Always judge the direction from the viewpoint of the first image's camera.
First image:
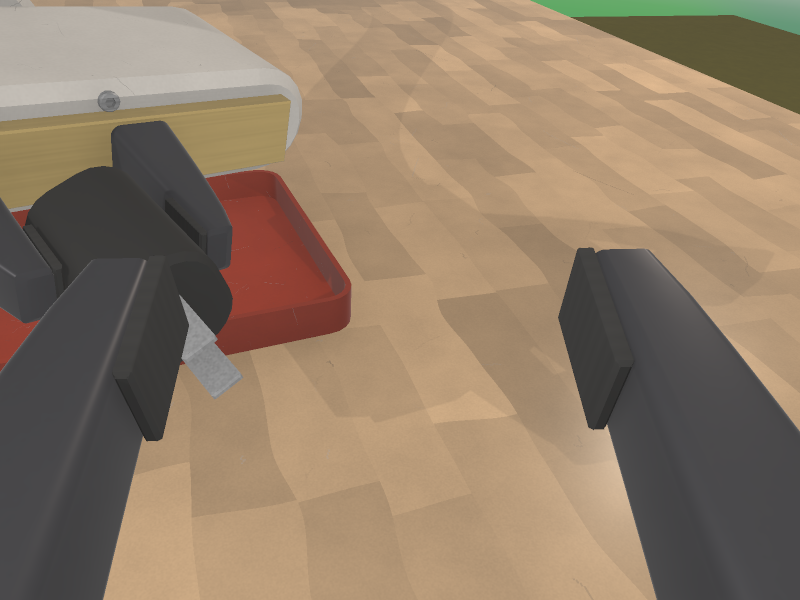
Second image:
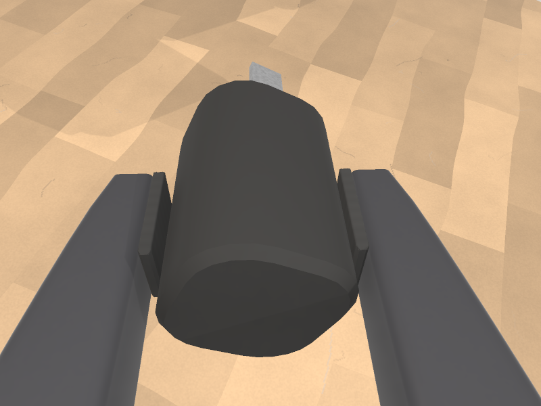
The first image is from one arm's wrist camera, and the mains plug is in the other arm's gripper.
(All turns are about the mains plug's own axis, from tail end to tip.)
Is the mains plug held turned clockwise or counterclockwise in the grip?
Counterclockwise
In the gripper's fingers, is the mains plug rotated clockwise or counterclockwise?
Counterclockwise
